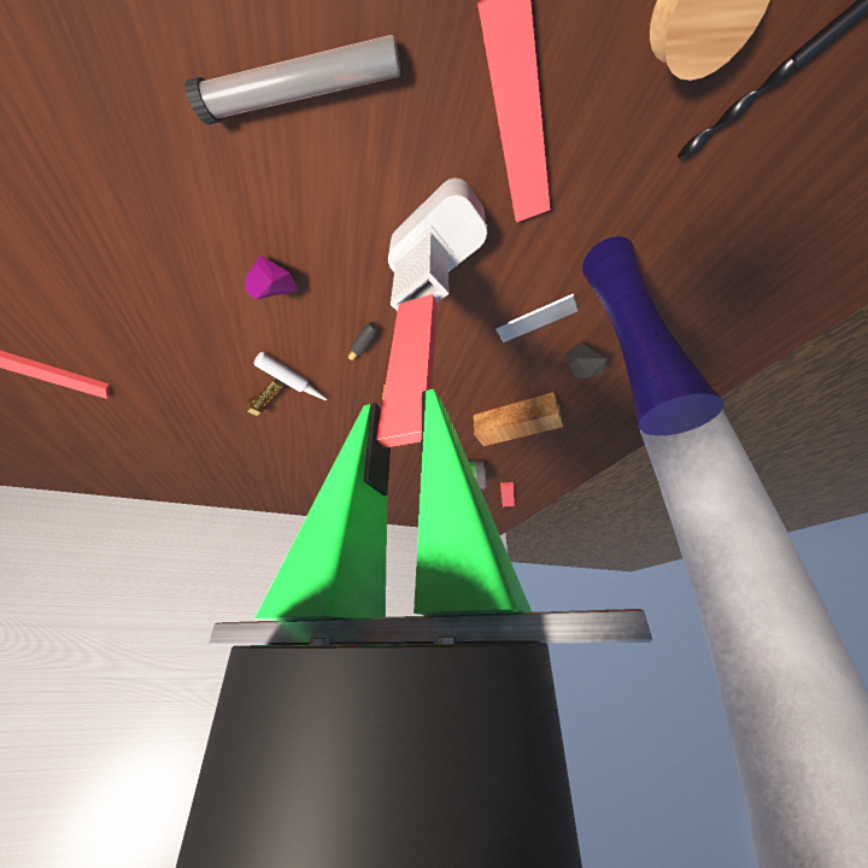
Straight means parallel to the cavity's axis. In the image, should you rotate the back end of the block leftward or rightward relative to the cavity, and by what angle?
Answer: Rightward, 2°
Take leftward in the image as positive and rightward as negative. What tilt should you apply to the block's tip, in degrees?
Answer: 2°
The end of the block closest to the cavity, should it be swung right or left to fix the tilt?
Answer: It should be swung left.
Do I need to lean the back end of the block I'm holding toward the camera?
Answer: No.
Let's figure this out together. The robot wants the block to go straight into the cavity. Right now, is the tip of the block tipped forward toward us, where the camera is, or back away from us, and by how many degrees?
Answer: Back away from us, 2 degrees.
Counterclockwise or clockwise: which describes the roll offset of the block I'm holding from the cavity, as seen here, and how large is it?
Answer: Clockwise, 21°.
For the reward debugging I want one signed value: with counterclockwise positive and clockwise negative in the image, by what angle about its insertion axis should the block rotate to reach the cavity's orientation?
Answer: 21°
